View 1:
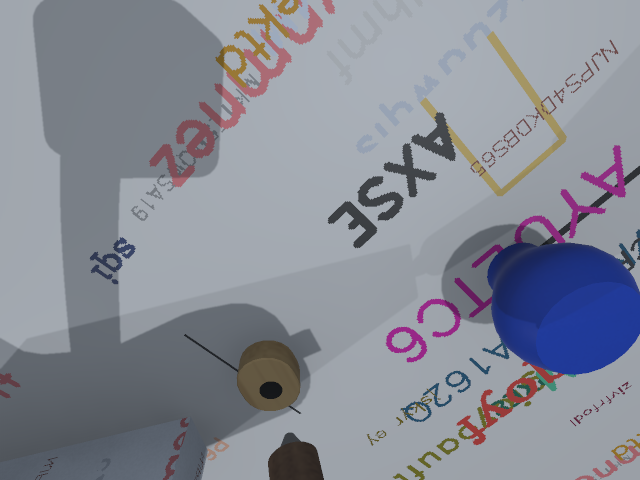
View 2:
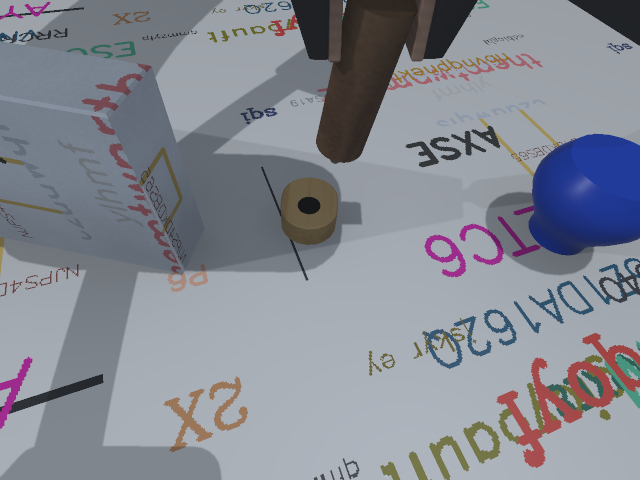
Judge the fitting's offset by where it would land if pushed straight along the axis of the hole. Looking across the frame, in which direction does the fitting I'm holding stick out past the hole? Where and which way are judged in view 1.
To the right.
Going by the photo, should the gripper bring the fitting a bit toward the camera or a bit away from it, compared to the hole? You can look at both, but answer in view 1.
A bit away from the camera, 3.5 mm.
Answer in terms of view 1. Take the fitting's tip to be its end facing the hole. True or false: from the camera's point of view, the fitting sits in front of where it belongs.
True
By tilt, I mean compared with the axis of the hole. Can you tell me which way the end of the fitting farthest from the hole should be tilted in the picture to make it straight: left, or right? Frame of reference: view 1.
Left
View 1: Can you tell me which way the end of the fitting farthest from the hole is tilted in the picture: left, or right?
Right
